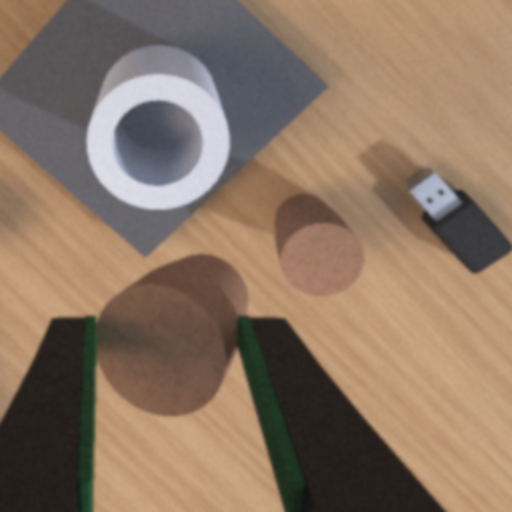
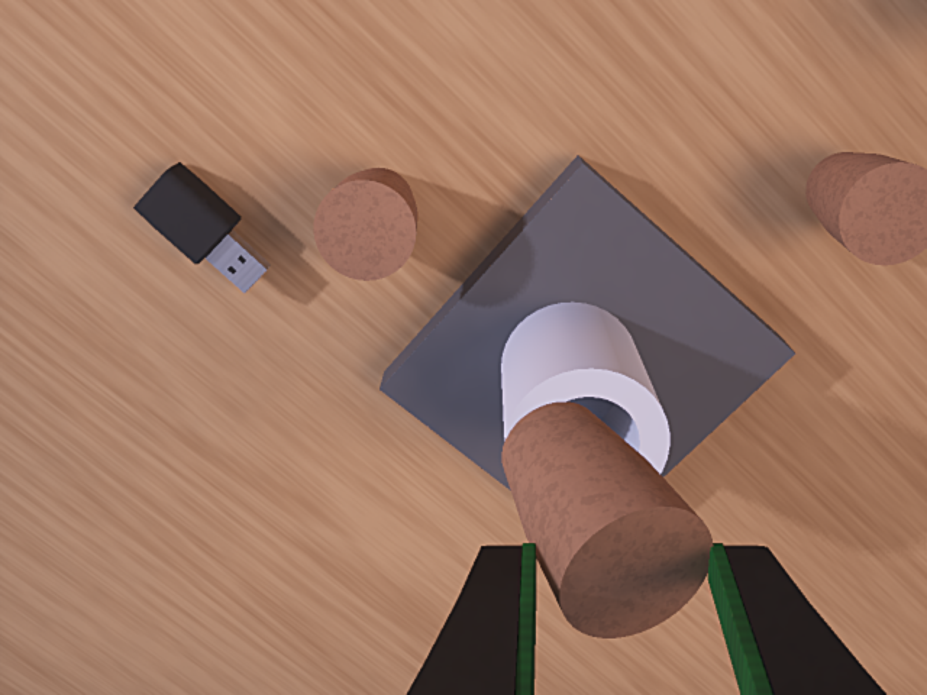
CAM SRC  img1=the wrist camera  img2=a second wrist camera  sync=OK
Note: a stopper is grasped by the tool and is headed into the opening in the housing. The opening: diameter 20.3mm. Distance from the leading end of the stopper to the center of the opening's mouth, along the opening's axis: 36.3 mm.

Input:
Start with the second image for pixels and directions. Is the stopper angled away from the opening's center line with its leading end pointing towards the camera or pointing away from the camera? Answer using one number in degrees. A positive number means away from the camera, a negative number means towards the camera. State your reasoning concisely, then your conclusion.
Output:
Leading end at [551, 447]
20 mm back along its center line: [608, 531]
If it were straight, that would be at [562, 518]
The difference has a component of 26.5 px away from the camera
At about 6.64 px/mm, that's 26.5 / 6.64 = 4.0 mm
Its rear end leans asin(4.0 / 20) = 12° that way, so its leading end points towards the camera
Final answer: -12
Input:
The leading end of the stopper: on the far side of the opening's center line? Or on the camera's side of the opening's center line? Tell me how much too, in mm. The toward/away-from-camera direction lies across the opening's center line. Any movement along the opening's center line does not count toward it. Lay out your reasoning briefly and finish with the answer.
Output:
The second image: leading end at [551, 447], opening at [587, 444]
The first image: leading end at [205, 295], opening at [157, 143]
Let g be the gap along the axis, d the offset away from the second image's camera, and s the offset to the right in the second image
s ≈ -5.9 mm
In the second image it looks -0.8 mm out along the axis: 0.46 g + 0.89 d + 0.03 s = -0.8
In the first image it looks 28.0 mm out along the axis: 0.29 g - 0.95 d + 0.16 s = 28.0
Solving: g = 36.2 mm, d = -19.4 mm
Final answer: Camera's side, 19.4 mm
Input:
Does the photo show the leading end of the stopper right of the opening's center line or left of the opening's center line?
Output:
Left
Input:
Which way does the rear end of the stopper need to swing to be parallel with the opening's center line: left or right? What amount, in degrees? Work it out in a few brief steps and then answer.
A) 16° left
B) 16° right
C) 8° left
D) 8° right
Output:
Leading end at [551, 447]
20 mm back along its center line: [608, 531]
If it were straight, that would be at [562, 518]
The difference has a component of 43.0 px right
At about 7.73 px/mm, that's 43.0 / 7.73 = 5.6 mm
Its rear end leans asin(5.6 / 20) = 16° that way, so its leading end points left
Final answer: A
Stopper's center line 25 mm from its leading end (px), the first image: [164, 343]
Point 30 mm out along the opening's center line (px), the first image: [156, 189]
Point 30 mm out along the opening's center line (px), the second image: [606, 529]
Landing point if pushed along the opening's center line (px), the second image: [538, 357]
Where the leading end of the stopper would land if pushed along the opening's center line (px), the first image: [196, 220]
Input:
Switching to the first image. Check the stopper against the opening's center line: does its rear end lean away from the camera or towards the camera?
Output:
Towards
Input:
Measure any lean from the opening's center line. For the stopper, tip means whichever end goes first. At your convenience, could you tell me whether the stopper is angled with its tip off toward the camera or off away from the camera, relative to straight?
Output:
Away
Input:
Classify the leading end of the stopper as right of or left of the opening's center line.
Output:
Right
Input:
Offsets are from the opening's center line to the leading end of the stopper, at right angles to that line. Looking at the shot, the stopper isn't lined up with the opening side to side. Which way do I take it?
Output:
Left
